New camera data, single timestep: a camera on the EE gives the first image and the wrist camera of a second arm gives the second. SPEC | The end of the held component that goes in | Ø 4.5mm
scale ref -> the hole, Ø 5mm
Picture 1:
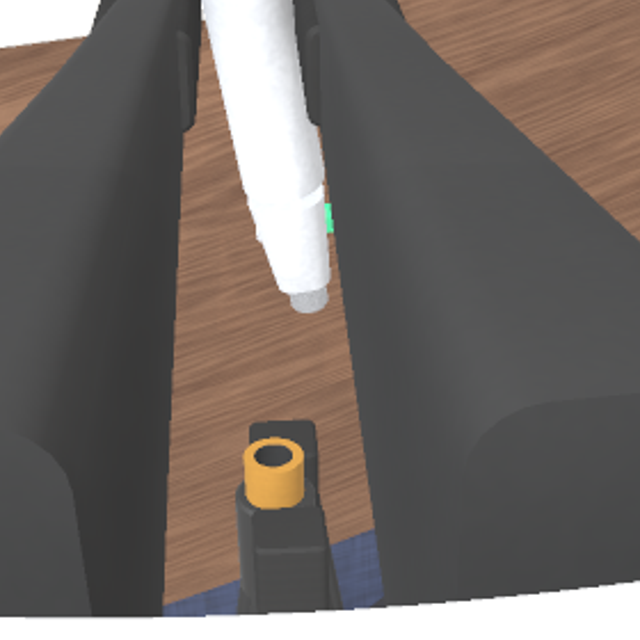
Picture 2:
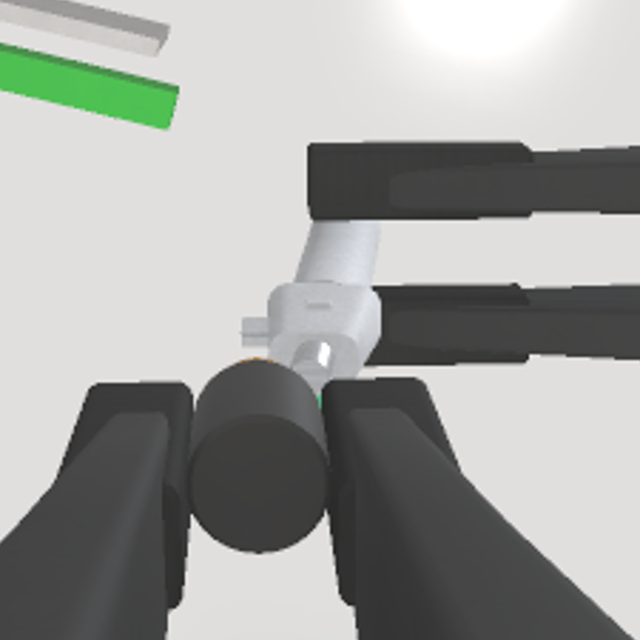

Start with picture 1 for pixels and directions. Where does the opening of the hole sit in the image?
(273, 455)
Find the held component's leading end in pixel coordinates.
(310, 301)
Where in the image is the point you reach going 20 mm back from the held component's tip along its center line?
(281, 165)
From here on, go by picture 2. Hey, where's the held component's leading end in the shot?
(308, 378)
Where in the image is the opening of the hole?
(257, 401)
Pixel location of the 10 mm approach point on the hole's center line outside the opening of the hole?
(256, 373)
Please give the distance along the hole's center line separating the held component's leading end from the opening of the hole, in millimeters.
27.5
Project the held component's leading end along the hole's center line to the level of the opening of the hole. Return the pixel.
(319, 455)
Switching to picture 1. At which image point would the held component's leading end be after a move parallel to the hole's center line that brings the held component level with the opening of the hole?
(314, 478)
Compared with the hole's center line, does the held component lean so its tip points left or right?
right
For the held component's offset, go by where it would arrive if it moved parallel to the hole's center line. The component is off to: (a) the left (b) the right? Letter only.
b
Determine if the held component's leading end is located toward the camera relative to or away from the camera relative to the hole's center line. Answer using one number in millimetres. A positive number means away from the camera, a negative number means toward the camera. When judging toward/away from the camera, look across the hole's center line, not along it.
-5.4
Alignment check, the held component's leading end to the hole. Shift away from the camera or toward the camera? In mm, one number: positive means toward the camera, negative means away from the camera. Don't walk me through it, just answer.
-5.4
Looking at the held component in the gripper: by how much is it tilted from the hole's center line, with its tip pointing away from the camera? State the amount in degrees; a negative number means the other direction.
8
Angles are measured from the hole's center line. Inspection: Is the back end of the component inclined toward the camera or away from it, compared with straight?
The back end is inclined 8° toward the camera.
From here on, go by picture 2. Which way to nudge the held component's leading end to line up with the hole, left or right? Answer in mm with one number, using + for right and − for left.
-5.2
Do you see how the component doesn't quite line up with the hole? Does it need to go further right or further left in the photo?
It needs to go further left.
